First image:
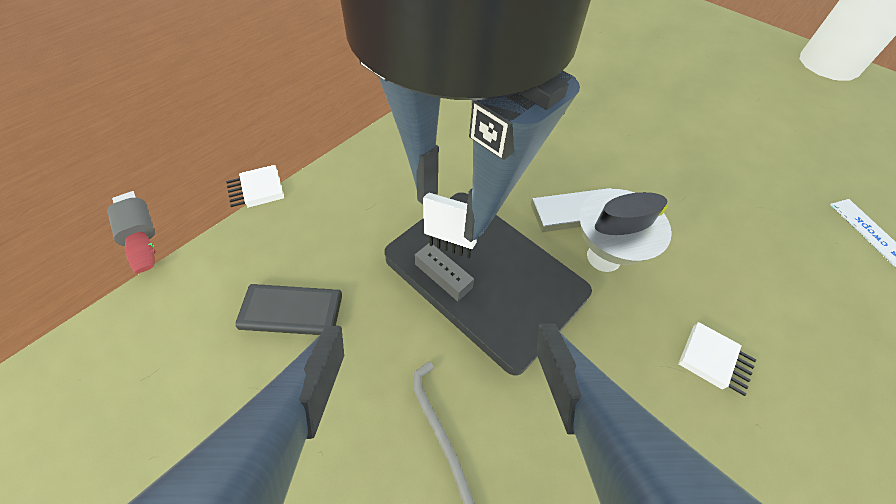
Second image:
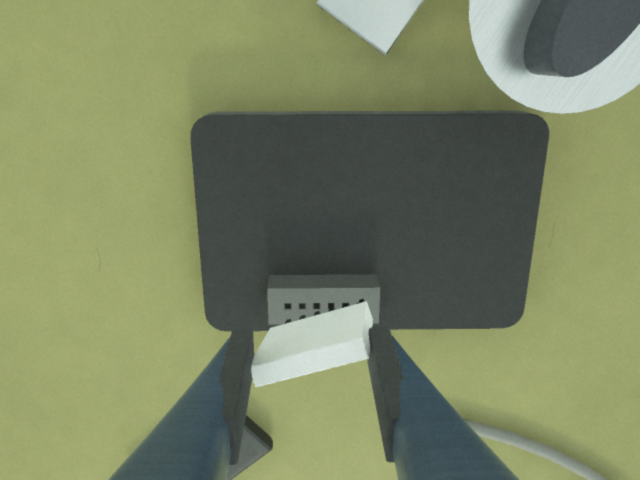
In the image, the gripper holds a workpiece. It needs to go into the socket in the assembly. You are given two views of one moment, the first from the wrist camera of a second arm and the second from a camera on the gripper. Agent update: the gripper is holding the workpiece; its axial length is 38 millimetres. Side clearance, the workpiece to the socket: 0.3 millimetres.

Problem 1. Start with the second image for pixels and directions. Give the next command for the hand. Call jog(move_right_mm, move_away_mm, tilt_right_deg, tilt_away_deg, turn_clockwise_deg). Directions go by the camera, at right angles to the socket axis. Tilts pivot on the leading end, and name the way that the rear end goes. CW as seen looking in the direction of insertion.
jog(-0.3, 4.5, 8, 7, 19)

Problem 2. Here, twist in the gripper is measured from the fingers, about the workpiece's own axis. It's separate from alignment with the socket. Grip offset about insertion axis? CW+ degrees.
-19°

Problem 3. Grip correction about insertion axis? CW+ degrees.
+19°

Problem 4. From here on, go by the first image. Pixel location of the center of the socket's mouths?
(443, 266)

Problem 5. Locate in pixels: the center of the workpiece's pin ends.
(449, 251)

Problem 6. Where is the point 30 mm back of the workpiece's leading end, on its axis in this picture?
(450, 213)

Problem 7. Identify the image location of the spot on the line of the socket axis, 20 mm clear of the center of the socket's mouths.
(444, 248)

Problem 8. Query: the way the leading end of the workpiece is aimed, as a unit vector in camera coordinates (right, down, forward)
[-0.01, 0.71, 0.70]

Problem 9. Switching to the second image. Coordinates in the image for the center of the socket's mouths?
(323, 306)

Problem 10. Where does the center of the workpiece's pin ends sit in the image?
(325, 311)

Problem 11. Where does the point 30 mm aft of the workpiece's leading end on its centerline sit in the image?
(311, 349)

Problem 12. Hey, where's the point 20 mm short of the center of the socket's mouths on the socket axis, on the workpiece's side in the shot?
(325, 334)

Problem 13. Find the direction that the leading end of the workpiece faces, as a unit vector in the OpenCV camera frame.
[0.13, -0.22, 0.97]

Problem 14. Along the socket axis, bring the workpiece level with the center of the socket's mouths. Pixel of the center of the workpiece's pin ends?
(324, 294)

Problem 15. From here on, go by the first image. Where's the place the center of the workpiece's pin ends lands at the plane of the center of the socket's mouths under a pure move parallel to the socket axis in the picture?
(448, 262)
